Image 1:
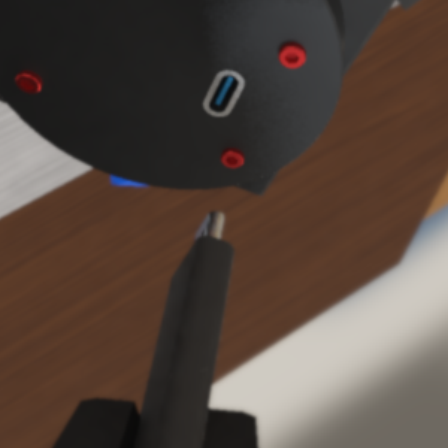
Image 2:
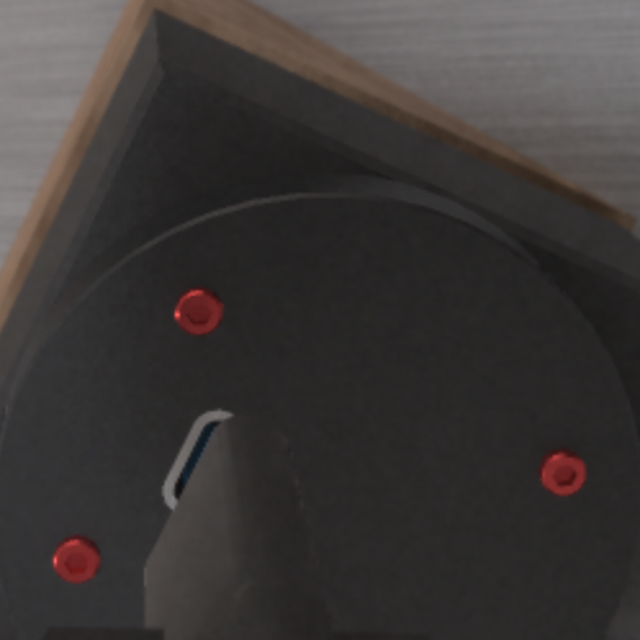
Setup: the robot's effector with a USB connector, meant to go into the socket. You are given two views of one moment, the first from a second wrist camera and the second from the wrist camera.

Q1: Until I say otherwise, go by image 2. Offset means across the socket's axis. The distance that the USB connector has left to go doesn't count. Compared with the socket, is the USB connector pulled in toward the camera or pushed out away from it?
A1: Pulled in
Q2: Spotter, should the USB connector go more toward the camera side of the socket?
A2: No
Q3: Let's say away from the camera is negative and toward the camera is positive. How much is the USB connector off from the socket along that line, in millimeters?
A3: +8.7 mm
